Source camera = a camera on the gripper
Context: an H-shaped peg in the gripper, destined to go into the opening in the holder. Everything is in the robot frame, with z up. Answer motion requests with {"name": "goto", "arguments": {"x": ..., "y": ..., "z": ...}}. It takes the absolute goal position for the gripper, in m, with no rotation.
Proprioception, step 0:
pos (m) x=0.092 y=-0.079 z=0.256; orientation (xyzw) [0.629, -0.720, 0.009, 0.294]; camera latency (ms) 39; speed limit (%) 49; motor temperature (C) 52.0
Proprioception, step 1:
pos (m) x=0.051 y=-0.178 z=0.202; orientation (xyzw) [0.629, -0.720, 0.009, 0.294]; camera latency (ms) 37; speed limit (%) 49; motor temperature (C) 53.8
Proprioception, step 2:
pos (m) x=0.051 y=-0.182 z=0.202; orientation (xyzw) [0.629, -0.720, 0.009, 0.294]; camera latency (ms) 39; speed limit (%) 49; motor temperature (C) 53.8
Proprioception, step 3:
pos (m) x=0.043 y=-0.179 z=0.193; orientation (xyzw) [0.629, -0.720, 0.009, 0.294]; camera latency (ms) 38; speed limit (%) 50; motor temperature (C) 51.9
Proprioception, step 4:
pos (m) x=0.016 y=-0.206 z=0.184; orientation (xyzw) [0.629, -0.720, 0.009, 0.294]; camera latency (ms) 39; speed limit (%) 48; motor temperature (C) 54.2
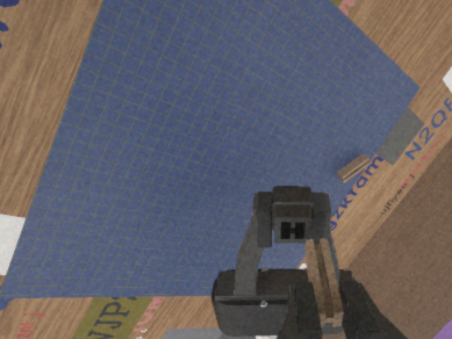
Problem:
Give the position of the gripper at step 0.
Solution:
x=0.092 y=-0.079 z=0.256
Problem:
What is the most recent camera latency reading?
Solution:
39 ms
